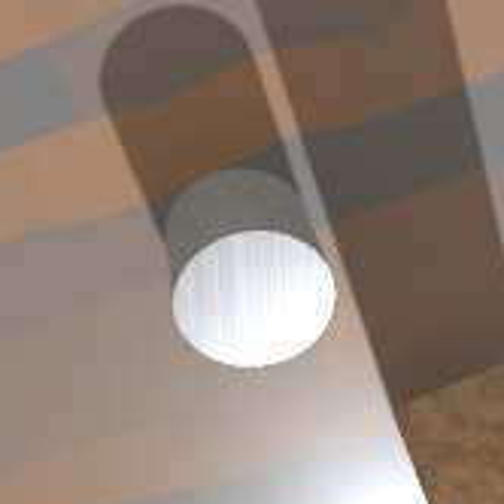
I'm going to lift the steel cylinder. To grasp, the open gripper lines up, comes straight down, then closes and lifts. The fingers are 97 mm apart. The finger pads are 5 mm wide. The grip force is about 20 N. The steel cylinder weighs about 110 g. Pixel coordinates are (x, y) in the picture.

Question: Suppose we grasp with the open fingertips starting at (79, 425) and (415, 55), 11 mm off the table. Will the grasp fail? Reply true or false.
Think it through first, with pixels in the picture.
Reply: Way in: clear.
The fingers overlap it by 12 mm from their tips.
Width at the pads: 27 mm
Once gripped, the pads press on it head-on.
Weight: about 110 g
Center of mass: (245, 265), 3 mm horizontally from the middle of where it's gripped
The pads can hold that.
Answer: false
